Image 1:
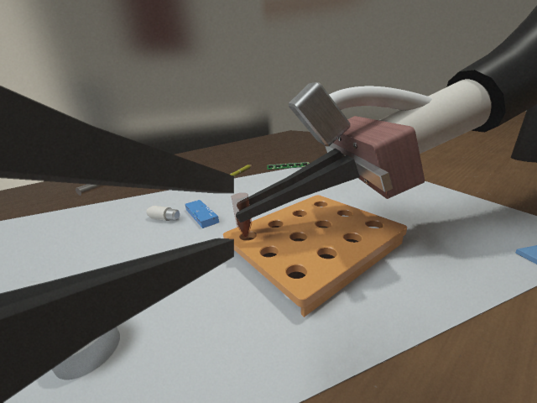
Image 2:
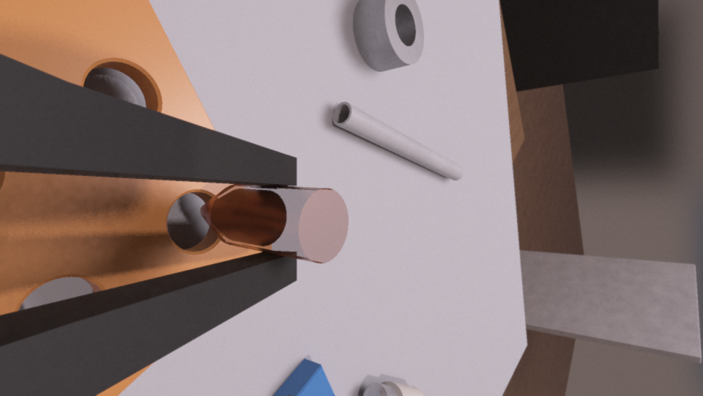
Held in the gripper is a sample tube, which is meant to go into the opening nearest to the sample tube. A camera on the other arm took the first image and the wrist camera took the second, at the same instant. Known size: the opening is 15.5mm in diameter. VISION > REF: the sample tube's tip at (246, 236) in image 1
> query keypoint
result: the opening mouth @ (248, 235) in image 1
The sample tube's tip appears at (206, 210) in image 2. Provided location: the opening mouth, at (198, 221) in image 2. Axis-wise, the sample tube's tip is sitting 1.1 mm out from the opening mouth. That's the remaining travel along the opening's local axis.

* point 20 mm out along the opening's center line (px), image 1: (245, 217)
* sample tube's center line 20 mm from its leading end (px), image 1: (243, 217)
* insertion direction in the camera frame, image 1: [0.08, 0.91, 0.41]
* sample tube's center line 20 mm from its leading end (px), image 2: (256, 216)
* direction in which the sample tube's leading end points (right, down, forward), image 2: [-0.79, -0.05, 0.61]
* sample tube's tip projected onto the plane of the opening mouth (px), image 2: (204, 210)
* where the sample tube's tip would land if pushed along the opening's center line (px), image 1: (246, 237)
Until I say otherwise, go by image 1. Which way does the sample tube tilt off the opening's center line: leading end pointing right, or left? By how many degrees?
right, 1.4°
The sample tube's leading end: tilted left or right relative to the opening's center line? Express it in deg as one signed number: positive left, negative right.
-1.4
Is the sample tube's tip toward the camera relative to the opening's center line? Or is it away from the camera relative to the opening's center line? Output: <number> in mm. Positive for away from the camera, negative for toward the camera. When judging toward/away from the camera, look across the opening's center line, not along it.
-3
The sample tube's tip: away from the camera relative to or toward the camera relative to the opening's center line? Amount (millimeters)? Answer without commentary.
toward, 3 mm
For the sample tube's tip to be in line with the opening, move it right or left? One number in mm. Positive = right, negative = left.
2
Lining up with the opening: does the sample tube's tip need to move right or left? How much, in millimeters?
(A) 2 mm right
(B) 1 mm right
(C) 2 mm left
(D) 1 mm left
A
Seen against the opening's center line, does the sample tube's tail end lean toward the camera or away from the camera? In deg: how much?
away, 3.1°
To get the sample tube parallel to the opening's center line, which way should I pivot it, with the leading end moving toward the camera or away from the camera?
away
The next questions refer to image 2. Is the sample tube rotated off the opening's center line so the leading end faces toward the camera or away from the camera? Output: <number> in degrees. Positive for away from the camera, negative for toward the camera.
-1.8
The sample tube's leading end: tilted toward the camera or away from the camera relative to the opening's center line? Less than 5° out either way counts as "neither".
neither
